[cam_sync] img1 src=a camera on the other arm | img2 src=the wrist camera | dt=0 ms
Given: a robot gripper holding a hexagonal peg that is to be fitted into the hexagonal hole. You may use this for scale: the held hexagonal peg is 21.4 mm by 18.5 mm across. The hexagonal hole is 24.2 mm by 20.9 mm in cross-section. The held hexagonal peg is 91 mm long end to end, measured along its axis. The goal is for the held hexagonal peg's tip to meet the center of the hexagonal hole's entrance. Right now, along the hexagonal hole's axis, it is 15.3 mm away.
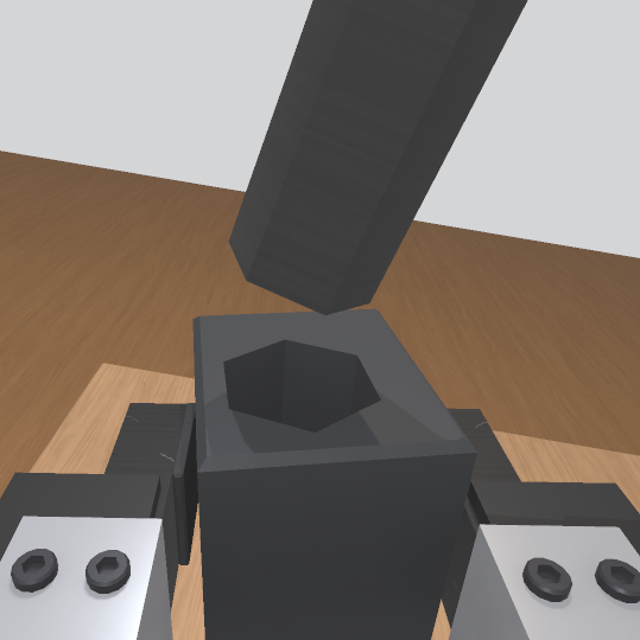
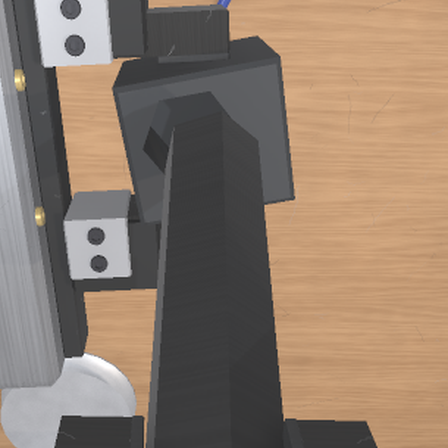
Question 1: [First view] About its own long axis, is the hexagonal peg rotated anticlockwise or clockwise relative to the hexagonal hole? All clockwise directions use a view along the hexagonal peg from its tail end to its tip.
anticlockwise
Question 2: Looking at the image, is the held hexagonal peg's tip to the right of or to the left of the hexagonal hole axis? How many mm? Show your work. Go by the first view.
Tip at (298, 272), hexagonal hole at (298, 379)
Gap along the axis ≈ 15.3 mm
Pushed straight in, it lands at (293, 366)
Its miss has a component of 5.0 px to the left
Scale that way ≈ 6.78 px/mm
Offset = 5.0 / 6.78 = 0.7 mm
=> 0.7 mm left
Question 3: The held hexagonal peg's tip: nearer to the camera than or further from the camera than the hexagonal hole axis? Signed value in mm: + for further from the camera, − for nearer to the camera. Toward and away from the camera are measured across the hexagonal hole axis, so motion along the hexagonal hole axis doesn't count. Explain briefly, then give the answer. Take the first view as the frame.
The first view: tip at (298, 272), hexagonal hole at (298, 379)
The second view: tip at (211, 153), hexagonal hole at (191, 140)
Let g be the gap along the axis, d the offset away from the first view's camera, and s the offset to the right in the first view
s ≈ -0.7 mm
In the first view it looks 14.8 mm out along the axis: 0.84 g + 0.55 d = 14.8
In the second view it looks 3.8 mm across the axis (right is positive): 0.99 d - 0.16 s = 3.8
Solving: g = 15.2 mm, d = 3.7 mm
=> 3.7
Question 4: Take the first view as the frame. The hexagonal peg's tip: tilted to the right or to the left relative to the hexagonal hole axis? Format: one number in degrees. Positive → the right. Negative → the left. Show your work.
Tip at (298, 272)
30 mm back along its center line: (396, 45)
If it were straight, that would be at (310, 27)
The difference has a component of 86.7 px to the right
At about 8.91 px/mm, that's 86.7 / 8.91 = 9.7 mm
Its tail end leans asin(9.7 / 30) = 19° that way, so its tip points to the left
=> -19
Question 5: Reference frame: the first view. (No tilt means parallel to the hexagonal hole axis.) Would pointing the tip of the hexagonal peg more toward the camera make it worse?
No
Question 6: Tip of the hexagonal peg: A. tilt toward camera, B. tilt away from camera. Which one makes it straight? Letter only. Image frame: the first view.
A
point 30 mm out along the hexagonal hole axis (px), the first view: (309, 170)
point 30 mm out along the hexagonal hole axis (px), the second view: (196, 175)
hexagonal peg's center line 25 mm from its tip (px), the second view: (211, 226)
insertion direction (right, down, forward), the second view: [-0.02, -0.47, 0.88]
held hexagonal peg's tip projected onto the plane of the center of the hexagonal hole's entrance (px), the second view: (207, 137)
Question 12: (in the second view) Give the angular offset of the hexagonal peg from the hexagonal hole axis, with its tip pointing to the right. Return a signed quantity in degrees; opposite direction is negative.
2
